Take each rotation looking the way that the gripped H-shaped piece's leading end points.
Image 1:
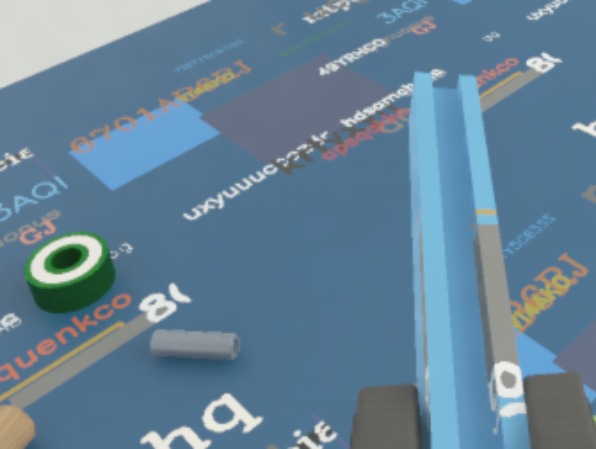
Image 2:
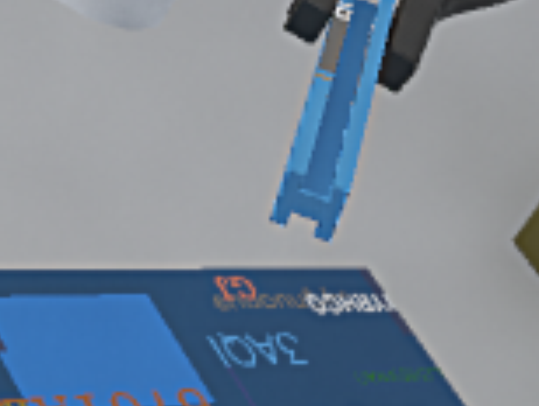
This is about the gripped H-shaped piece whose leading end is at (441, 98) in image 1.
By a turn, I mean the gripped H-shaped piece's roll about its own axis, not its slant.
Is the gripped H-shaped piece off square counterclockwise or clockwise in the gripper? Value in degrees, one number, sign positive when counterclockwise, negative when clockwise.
-10

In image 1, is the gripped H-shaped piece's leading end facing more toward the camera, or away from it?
Away

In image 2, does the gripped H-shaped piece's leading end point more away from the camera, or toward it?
Toward
